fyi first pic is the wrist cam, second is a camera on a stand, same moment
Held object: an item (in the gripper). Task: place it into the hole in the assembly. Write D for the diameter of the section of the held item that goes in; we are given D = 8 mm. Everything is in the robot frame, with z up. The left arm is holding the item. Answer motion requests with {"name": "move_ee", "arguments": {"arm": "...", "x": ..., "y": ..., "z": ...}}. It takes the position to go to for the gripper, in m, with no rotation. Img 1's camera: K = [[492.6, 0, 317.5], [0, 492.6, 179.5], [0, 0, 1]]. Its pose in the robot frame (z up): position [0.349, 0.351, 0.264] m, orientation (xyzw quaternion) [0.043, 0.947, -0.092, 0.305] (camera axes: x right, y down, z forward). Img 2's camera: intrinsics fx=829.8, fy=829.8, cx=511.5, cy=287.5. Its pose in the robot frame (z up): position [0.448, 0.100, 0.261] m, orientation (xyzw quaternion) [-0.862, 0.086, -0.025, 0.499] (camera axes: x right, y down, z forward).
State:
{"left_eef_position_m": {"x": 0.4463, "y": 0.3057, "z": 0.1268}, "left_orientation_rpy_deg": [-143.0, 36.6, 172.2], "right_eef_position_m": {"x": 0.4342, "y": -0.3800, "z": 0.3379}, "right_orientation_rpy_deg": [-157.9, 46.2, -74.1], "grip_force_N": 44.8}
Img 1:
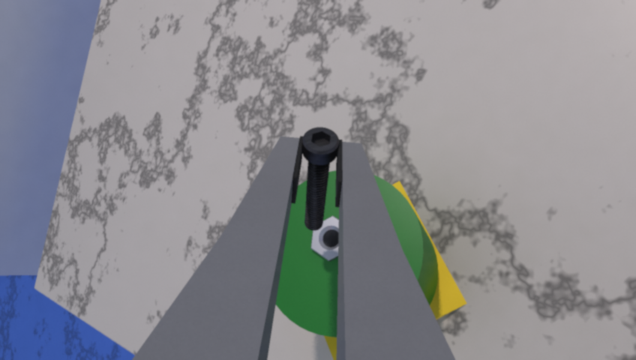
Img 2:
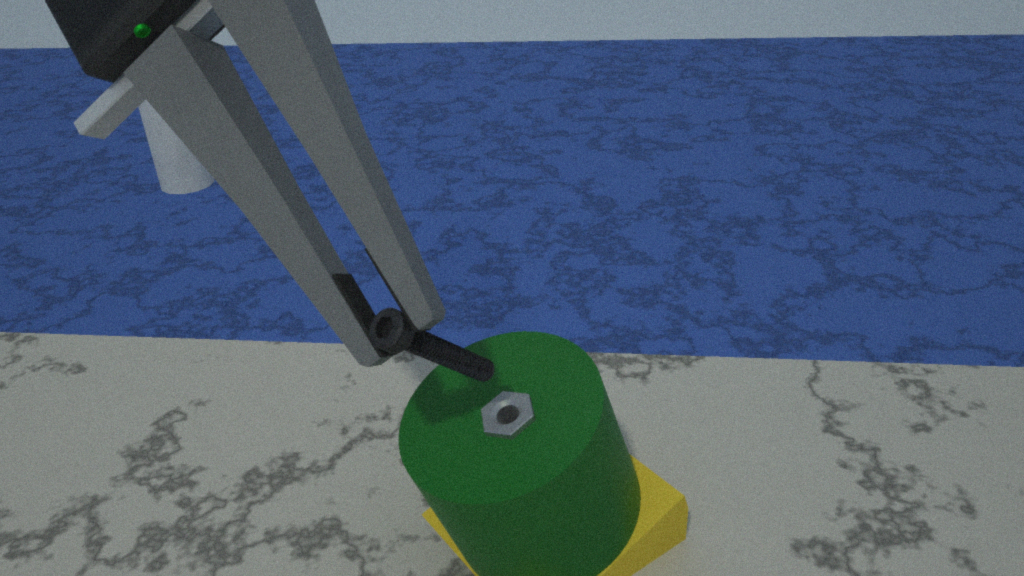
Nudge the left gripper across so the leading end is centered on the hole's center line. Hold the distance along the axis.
{"name": "move_ee", "arguments": {"arm": "left", "x": 0.4463, "y": 0.3067, "z": 0.1269}}
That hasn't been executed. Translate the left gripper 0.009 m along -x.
{"name": "move_ee", "arguments": {"arm": "left", "x": 0.4373, "y": 0.3057, "z": 0.1268}}
